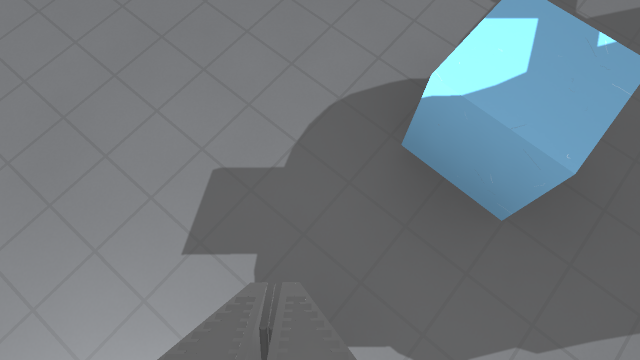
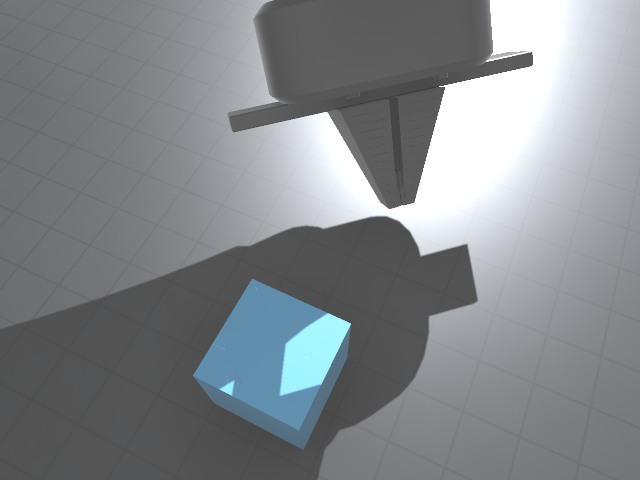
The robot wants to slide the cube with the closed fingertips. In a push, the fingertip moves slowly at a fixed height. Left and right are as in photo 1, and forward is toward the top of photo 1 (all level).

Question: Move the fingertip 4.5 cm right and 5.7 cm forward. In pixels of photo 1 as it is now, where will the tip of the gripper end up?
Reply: (441, 95)

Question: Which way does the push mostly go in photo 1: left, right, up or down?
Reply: up

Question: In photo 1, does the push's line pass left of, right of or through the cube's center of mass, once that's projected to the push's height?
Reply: Left of it

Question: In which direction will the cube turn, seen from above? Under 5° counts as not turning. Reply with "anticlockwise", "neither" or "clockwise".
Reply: clockwise

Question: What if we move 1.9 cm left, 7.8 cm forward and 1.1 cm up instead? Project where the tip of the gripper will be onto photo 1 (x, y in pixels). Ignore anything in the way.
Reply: (215, 11)
